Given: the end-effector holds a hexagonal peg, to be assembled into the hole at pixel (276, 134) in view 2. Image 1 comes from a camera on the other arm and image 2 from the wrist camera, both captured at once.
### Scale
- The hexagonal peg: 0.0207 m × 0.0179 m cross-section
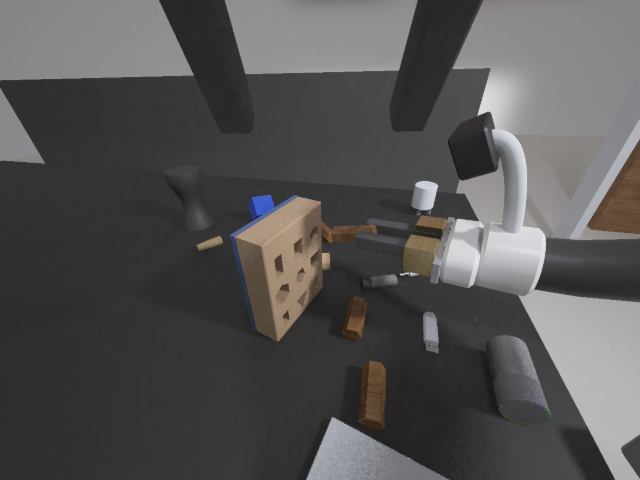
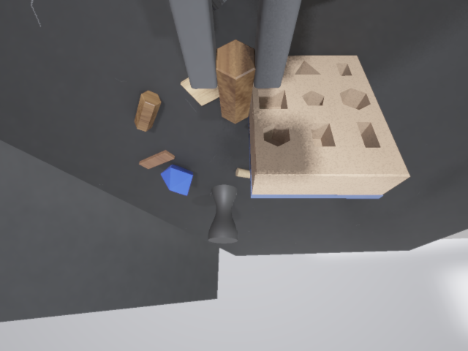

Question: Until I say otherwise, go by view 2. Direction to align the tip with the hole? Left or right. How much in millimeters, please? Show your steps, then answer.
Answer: Tip at (235, 110), hole at (276, 134)
Gap along the axis ≈ 10.8 mm
Pushed straight in, it lands at (235, 121)
Its miss has a component of 42.6 px left
Scale that way ≈ 1.4 px/mm
Offset = 42.6 / 1.4 = 30.4 mm
Answer: Right, 30.4 mm
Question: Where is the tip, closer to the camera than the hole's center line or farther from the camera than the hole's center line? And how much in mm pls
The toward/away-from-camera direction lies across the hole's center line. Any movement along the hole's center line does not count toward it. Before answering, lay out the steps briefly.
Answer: View 2: tip at (235, 110), hole at (276, 134)
View 1: tip at (335, 234), hole at (314, 234)
Let g be the gap along the axis, d the offset away from view 2's camera, and s the offset to the right in view 2
s ≈ -30.3 mm
In view 2 it looks 10.0 mm out along the axis: 0.65 g + 0.75 d + 0.12 s = 10.0
In view 1 it looks -6.9 mm across the axis (down is positive): 0.88 d + 0.48 s = -6.9
Solving: g = 11.0 mm, d = 8.7 mm
Answer: Farther, 8.7 mm
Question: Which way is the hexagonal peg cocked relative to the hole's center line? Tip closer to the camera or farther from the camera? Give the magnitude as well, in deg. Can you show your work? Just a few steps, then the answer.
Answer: Tip at (235, 110)
30 mm back along its center line: (235, 83)
If it were straight, that would be at (234, 69)
The difference has a component of 11.3 px closer to the camera
At about 1.21 px/mm, that's 11.3 / 1.21 = 9.3 mm
Its tail end leans asin(9.3 / 30) = 18° that way, so its tip points farther from the camera
Answer: Farther, 18 degrees
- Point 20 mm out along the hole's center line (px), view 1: (330, 239)
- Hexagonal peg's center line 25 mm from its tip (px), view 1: (353, 233)
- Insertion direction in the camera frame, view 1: [-0.87, -0.26, 0.43]
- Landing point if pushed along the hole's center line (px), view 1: (327, 232)
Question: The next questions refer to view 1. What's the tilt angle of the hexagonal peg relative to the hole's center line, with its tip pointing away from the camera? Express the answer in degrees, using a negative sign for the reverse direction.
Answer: 12
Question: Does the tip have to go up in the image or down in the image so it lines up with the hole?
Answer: Down
